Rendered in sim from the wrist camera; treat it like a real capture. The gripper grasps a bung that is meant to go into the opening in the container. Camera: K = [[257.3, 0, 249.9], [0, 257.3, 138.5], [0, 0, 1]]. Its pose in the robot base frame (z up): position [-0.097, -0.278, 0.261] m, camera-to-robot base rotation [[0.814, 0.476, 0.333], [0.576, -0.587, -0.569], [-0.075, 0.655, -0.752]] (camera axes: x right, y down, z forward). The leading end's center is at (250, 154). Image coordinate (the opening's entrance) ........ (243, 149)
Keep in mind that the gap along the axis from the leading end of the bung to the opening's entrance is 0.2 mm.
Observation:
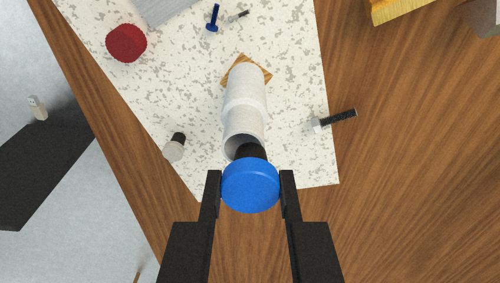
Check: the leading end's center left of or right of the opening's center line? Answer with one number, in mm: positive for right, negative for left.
5.7

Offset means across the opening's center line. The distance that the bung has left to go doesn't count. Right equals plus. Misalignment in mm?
5.7 mm

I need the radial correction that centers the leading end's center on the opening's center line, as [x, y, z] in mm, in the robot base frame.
[-7.4, 0.7, -0.1]

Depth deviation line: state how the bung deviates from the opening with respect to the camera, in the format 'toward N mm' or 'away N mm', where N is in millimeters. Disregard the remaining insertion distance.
away 4.7 mm

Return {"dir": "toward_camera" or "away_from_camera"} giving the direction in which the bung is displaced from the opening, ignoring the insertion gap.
{"dir": "away_from_camera"}

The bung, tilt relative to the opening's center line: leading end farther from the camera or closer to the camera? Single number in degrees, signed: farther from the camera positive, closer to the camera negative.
0.3

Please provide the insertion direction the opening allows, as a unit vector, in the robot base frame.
[0.00, -0.12, -0.99]

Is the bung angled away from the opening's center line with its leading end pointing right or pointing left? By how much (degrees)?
right, 0.3°

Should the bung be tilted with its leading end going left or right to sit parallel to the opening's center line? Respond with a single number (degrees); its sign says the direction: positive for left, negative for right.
0.3

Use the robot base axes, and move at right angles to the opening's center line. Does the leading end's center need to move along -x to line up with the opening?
yes

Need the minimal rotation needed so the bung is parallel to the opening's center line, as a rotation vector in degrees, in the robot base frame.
[0, 0, 0]

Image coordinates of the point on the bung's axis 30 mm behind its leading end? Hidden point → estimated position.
(250, 184)

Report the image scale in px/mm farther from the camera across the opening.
1.1

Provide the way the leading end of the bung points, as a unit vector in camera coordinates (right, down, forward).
[0.01, -0.58, 0.82]

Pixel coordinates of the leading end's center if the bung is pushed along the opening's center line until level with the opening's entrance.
(250, 154)

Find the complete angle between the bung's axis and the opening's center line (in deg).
0.4°
